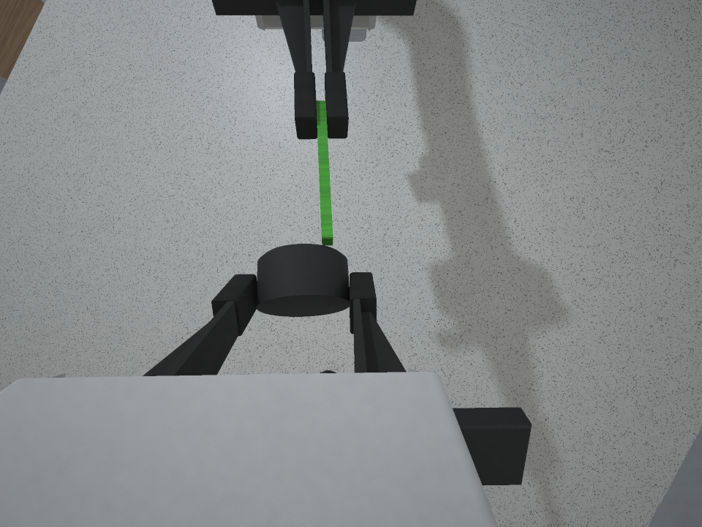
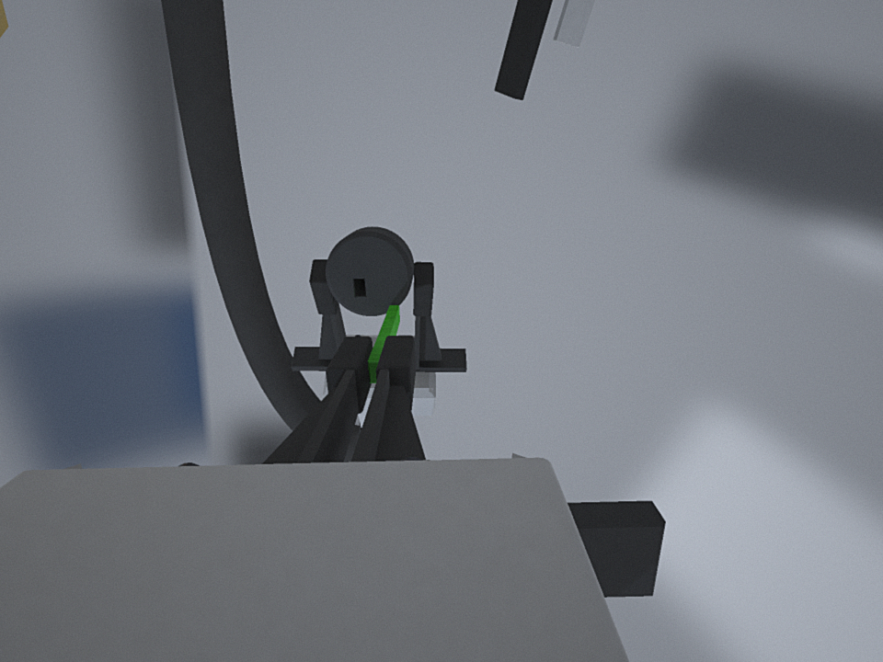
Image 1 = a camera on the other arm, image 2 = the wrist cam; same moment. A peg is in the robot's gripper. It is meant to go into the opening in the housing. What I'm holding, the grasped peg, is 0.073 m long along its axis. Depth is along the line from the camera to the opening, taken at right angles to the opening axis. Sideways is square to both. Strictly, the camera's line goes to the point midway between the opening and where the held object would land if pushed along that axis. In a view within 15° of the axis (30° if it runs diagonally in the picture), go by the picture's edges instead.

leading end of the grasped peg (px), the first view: (327, 242)
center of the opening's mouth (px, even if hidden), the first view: (292, 255)
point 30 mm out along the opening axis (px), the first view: (291, 197)
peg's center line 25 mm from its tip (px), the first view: (325, 190)
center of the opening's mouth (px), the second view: (359, 287)
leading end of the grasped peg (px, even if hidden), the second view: (395, 313)
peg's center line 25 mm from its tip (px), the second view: (389, 328)
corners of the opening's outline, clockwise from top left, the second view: (353, 278), (364, 278), (366, 296), (355, 296)
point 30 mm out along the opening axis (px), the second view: (348, 304)
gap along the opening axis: 0.2 mm
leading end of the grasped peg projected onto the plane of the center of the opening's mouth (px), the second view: (395, 312)
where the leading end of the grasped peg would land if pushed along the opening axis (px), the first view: (327, 242)
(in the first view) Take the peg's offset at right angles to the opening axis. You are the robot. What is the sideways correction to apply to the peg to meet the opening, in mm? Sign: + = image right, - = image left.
-15.5 mm
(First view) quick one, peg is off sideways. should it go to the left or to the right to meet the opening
to the left
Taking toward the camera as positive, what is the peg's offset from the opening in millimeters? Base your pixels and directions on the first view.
13.8 mm
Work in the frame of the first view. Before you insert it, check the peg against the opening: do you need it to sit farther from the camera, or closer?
Farther
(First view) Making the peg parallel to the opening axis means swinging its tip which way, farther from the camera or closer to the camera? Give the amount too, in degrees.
1° farther
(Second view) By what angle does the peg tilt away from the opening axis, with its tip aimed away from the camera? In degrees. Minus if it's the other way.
+1
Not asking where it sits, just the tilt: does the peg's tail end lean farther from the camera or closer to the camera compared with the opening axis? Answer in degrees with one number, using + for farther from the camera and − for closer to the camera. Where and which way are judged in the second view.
-1
